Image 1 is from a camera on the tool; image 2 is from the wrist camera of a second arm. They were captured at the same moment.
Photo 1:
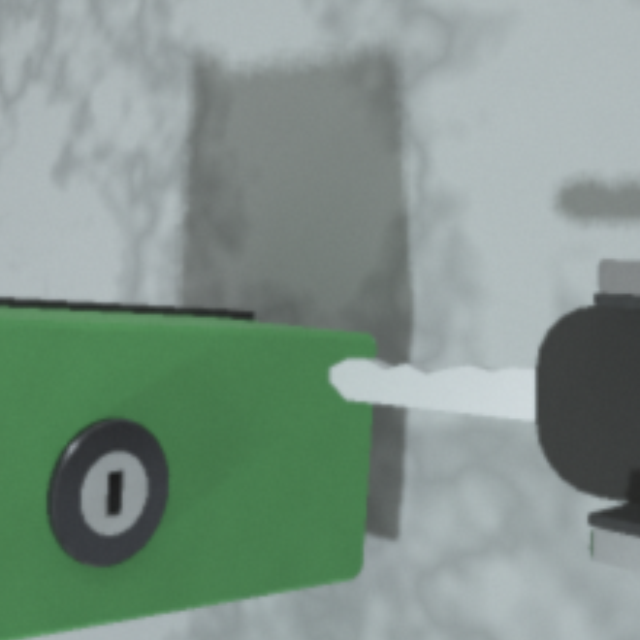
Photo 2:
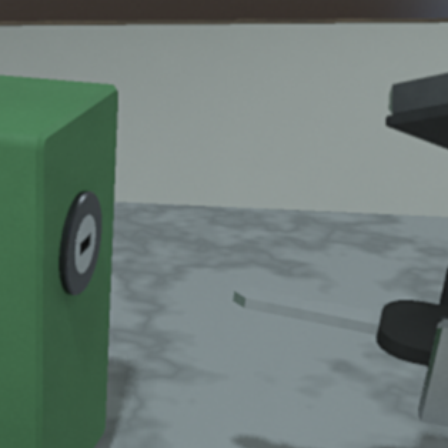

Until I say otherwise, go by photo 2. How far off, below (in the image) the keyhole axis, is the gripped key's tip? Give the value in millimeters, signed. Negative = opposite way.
5.8

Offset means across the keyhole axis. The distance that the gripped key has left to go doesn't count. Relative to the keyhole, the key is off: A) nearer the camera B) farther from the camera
B

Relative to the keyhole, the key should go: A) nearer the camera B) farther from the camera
A

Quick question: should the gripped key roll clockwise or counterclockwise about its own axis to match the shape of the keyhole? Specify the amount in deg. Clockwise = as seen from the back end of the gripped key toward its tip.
3 deg clockwise

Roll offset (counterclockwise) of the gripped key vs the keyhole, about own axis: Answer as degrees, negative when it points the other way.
3

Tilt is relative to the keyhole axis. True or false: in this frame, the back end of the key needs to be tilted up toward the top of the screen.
True

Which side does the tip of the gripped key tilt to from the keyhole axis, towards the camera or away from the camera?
Towards

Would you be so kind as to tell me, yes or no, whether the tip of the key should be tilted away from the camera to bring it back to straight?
Yes

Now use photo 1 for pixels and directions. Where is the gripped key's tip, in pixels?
(335, 374)

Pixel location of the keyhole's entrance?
(114, 493)

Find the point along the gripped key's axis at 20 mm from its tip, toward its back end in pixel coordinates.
(462, 386)

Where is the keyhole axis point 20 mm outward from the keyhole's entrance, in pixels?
(204, 521)

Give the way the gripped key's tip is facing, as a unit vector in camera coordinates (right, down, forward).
[-0.69, 0.02, 0.72]

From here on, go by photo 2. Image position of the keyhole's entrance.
(85, 244)

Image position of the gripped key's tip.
(234, 294)

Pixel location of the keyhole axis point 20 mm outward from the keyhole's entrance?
(178, 257)

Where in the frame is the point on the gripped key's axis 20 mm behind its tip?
(326, 312)

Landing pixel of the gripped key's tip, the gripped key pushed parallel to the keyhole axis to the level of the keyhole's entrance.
(114, 275)

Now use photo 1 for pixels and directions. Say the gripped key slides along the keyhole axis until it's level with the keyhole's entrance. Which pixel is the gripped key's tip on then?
(201, 355)
